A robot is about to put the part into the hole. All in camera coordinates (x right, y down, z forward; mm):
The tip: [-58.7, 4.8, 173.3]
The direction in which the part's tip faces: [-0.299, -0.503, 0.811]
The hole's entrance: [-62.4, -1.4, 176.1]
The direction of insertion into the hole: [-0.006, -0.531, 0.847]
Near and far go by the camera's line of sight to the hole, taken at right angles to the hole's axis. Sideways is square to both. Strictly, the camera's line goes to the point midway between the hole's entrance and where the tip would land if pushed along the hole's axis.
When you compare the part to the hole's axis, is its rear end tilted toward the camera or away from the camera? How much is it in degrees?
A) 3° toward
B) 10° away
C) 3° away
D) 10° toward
D

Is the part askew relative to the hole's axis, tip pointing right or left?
Left

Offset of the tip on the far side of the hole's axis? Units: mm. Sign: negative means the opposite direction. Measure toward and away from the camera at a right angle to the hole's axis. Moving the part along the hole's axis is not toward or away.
1

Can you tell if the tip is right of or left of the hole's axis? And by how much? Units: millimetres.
5 mm right
